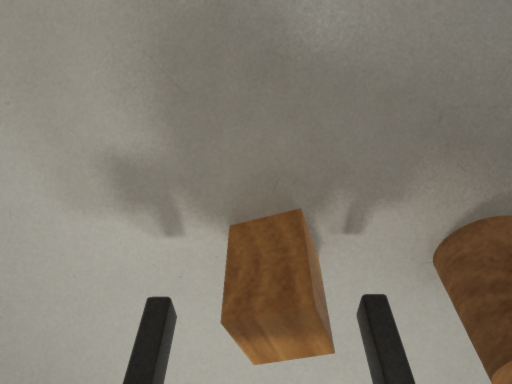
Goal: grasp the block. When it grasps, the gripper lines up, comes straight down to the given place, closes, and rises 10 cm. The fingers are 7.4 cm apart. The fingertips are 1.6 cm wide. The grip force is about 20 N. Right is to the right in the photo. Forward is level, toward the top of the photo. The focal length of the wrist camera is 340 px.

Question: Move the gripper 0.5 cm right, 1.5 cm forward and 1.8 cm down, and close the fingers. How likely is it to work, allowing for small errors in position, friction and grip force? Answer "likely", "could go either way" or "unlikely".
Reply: could go either way

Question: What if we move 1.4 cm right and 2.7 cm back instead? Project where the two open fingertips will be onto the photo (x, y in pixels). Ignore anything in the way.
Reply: (214, 339) and (377, 337)

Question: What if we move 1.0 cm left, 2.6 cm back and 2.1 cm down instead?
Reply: (170, 297) and (318, 295)

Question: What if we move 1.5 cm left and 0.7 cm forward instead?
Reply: (132, 296) and (322, 294)
